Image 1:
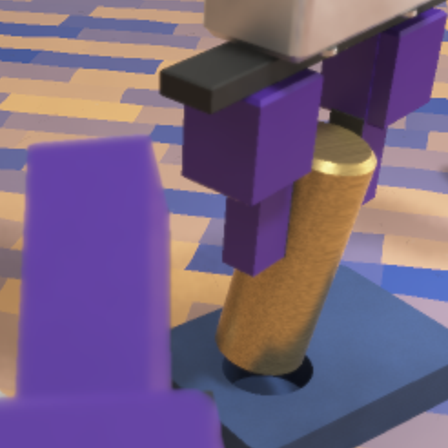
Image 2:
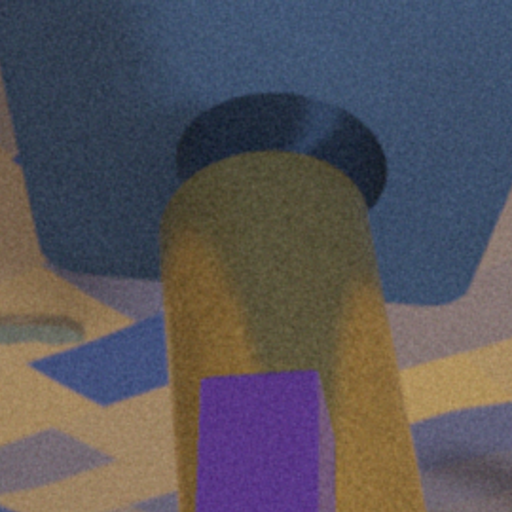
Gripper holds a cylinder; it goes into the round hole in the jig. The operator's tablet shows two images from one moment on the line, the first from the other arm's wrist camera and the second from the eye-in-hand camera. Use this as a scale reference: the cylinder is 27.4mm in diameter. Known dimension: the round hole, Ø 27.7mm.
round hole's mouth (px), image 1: (267, 367)
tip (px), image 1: (258, 350)
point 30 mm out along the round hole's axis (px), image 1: (273, 283)
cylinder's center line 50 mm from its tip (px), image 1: (305, 206)
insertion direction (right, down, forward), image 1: [0.01, 0.78, 0.62]
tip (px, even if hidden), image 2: (262, 224)
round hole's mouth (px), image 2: (281, 172)
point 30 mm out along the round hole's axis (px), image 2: (269, 374)
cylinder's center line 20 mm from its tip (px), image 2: (279, 345)
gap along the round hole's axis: 6 mm
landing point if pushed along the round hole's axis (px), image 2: (265, 184)
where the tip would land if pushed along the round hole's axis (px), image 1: (256, 367)
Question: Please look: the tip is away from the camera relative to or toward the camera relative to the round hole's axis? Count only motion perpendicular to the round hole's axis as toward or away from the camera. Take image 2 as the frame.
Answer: away
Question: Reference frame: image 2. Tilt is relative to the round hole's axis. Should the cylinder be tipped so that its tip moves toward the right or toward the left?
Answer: Its tip should move toward the right.
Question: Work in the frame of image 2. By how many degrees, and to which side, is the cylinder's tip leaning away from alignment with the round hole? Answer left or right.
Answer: 9 degrees, left
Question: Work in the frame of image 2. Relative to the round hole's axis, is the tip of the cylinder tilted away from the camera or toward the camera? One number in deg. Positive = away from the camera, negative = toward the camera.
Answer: +8
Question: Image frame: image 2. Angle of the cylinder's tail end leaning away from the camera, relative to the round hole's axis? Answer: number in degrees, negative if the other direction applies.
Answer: -8
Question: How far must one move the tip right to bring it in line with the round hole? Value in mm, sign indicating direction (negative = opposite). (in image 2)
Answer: +2
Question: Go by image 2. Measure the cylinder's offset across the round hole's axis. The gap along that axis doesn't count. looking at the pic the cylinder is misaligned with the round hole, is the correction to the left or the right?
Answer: to the right
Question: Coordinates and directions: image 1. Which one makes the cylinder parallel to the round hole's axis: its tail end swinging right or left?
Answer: left
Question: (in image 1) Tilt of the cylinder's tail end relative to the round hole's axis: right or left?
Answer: right
